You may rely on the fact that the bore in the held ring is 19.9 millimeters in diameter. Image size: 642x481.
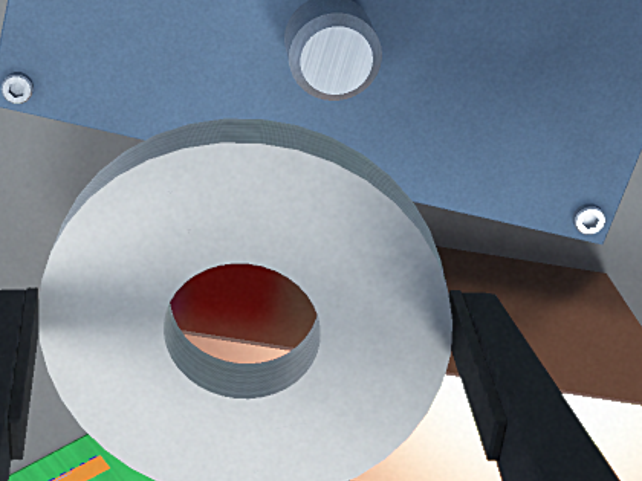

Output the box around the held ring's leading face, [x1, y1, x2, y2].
[50, 119, 443, 461]
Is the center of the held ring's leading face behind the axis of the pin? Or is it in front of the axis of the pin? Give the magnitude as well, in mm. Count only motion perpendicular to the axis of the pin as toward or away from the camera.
Behind, 5.4 mm
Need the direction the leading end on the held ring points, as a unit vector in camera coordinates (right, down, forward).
[0.10, -0.34, 0.94]
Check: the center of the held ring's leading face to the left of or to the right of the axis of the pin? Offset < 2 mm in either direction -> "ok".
Left
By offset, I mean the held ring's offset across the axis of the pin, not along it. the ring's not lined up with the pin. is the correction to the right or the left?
to the right
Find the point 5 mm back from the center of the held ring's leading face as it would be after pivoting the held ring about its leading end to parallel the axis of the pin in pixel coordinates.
x=245, y=319
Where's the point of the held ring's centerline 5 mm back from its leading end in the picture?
x=242, y=319
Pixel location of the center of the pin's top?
x=336, y=60
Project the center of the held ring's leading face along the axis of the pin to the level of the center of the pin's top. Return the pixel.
x=230, y=108
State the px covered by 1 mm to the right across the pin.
5.4
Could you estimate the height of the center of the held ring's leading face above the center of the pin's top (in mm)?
70.0 mm
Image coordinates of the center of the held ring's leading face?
x=243, y=299
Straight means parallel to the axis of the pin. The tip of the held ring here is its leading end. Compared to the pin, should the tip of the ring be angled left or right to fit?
Left.
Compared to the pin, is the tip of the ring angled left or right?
Right.
